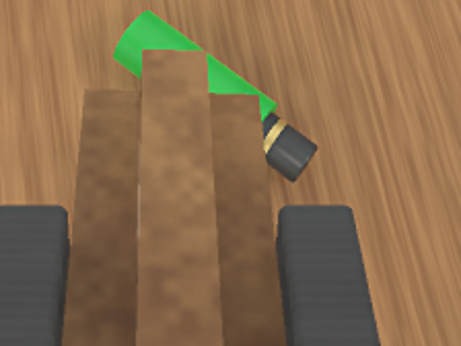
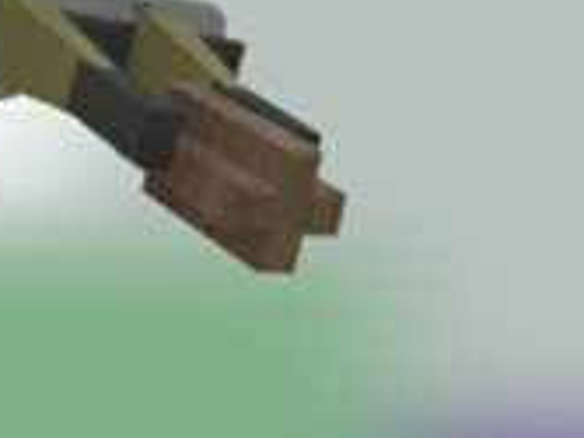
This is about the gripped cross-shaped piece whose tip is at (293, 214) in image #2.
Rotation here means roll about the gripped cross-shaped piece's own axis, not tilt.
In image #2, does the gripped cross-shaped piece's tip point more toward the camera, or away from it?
Toward

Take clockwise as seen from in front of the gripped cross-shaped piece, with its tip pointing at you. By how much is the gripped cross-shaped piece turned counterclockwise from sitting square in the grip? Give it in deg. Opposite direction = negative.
3

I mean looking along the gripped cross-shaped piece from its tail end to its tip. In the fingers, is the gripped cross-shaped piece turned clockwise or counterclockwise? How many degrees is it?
Clockwise, 3 degrees
